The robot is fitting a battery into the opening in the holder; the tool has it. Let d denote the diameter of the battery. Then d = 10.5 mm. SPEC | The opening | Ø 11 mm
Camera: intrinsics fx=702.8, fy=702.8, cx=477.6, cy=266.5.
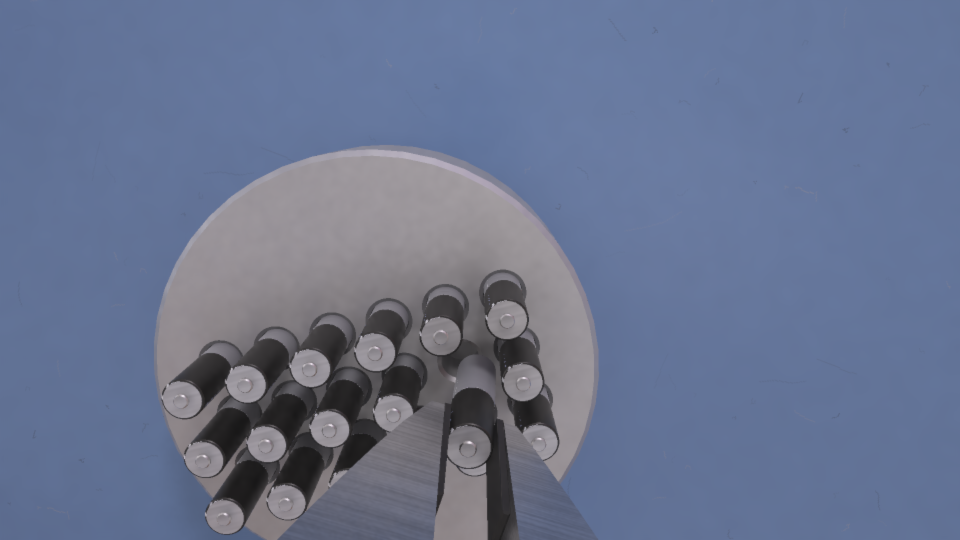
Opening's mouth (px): (460, 361)
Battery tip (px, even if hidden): (476, 372)
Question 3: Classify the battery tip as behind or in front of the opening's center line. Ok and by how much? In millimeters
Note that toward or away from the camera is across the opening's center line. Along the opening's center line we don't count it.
Behind, 0.1 mm
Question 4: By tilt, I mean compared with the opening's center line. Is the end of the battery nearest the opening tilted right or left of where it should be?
right
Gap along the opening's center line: 8.4 mm
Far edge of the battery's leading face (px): (476, 389)
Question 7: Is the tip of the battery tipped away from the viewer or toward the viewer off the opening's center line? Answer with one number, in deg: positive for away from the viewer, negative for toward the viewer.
0
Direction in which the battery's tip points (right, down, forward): [0.04, -0.21, 0.98]
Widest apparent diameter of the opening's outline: 39 px
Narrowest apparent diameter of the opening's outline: 37 px
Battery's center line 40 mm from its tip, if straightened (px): (477, 437)
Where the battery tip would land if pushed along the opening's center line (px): (476, 361)
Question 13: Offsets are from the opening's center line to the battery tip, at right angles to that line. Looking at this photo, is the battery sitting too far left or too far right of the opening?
It's sitting too far right.
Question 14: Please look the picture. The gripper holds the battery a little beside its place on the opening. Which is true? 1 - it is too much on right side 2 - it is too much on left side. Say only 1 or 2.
1
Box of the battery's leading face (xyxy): [458, 354, 495, 389]
